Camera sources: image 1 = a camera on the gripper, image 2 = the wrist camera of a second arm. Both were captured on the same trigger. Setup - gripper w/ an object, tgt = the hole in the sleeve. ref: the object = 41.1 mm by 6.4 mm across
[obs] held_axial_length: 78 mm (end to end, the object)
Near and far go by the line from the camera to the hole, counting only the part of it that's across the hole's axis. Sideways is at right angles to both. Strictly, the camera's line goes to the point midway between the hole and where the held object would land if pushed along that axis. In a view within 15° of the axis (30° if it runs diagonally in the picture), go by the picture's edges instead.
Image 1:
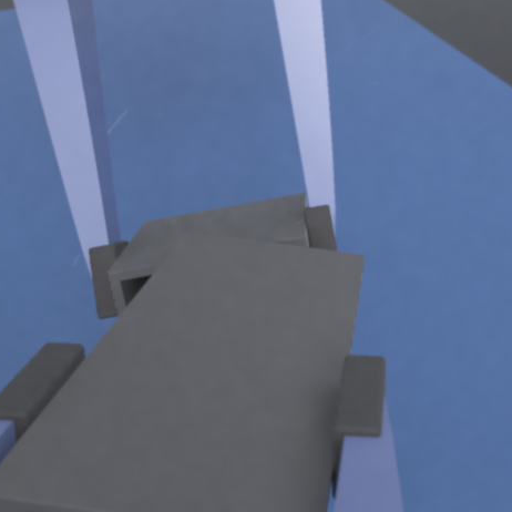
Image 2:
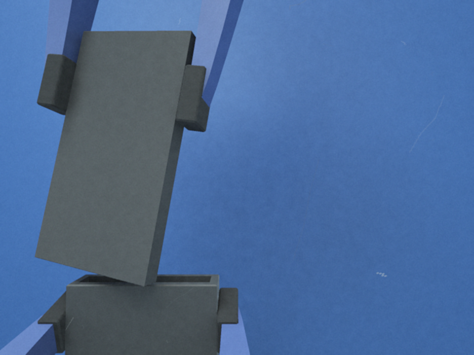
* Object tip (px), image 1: [275, 255]
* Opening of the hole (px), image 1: [212, 277]
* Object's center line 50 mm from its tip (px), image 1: [213, 391]
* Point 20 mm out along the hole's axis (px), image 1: [199, 315]
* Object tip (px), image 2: [93, 269]
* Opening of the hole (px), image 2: [147, 279]
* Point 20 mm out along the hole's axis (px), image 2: [147, 217]
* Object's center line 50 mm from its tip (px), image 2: [124, 116]
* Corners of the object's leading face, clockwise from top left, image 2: [34, 257], [51, 254], [155, 282], [144, 286]
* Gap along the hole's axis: 0.004 m
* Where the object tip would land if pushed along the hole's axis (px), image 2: [93, 282]
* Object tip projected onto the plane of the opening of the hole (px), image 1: [275, 249]

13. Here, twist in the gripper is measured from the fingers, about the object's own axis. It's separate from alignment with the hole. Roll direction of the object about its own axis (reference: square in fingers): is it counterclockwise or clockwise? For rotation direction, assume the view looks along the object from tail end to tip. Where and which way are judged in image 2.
Clockwise

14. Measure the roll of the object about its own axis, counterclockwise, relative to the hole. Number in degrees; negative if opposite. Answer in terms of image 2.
-16

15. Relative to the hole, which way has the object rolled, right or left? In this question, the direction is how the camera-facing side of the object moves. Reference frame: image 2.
Left

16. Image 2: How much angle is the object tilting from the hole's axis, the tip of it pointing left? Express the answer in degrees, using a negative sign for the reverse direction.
10

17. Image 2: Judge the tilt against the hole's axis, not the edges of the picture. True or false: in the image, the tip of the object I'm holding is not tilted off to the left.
False

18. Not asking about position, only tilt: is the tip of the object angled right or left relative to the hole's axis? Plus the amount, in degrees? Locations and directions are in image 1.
Right, 7°

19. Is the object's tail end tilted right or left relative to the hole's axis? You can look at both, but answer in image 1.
Left

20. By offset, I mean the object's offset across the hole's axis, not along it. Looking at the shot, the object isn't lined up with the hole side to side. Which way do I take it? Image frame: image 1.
Left

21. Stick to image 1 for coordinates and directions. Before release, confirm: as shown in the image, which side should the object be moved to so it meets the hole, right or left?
Left
